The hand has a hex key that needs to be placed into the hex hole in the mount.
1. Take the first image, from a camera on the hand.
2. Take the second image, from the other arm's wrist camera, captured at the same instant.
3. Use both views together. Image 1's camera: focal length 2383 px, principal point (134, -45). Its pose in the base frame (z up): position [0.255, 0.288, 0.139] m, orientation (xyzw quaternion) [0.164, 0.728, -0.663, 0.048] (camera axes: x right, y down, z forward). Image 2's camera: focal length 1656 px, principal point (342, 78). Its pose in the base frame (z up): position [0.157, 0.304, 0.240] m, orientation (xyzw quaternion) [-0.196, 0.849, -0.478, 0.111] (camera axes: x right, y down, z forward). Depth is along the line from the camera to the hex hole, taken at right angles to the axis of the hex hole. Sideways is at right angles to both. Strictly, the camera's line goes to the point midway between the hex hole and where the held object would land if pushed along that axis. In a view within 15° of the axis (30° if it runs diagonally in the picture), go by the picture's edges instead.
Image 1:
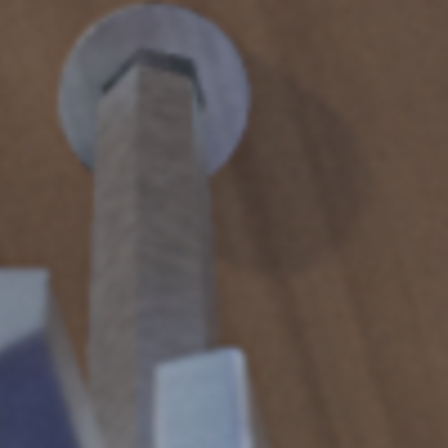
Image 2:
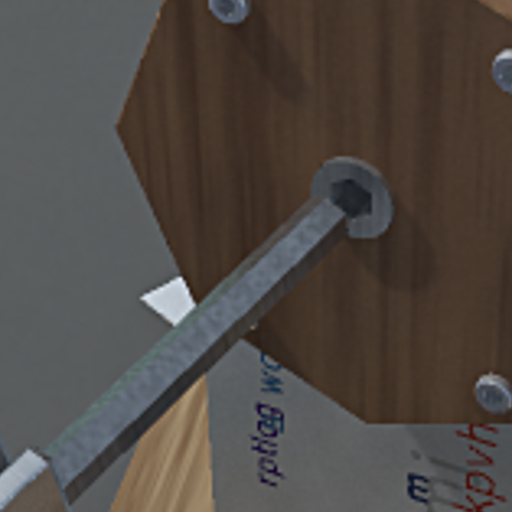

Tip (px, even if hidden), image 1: (151, 111)
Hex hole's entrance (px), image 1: (155, 100)
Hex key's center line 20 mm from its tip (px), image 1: (153, 262)
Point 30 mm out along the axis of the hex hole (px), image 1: (264, 175)
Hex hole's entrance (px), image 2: (351, 200)
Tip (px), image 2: (332, 213)
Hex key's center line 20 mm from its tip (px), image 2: (229, 311)
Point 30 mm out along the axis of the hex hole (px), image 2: (241, 332)
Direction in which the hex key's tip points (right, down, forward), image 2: [0.63, -0.57, 0.53]
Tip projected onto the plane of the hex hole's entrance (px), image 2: (344, 197)
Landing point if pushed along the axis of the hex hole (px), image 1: (140, 103)
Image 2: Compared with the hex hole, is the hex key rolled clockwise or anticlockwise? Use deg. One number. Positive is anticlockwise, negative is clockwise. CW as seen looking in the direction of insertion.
0
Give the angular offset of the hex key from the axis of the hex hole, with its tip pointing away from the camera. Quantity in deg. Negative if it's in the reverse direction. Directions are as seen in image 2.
-18
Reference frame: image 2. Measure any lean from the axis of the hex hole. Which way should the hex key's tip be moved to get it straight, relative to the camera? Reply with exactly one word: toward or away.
away
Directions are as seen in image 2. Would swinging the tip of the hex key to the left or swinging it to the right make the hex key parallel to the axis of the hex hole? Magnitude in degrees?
5° left
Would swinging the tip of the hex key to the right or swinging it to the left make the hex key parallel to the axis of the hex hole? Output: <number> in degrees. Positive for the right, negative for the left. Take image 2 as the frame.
-5
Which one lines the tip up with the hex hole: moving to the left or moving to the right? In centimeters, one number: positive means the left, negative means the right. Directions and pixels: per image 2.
-0.09
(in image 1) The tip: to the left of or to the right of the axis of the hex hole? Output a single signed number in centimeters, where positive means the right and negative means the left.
-0.10
